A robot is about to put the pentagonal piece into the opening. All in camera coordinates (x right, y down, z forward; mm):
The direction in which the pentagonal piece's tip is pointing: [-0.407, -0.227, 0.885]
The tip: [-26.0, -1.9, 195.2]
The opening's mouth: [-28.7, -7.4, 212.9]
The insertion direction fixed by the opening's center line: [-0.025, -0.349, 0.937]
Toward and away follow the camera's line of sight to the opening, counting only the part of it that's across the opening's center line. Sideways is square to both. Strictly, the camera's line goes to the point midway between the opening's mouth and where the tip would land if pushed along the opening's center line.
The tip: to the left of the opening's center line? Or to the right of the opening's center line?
Right
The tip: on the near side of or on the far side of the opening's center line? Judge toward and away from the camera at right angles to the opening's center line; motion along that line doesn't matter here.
Near side
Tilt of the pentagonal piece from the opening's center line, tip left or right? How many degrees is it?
19.5° left
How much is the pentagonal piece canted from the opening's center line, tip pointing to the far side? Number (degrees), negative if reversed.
13.1
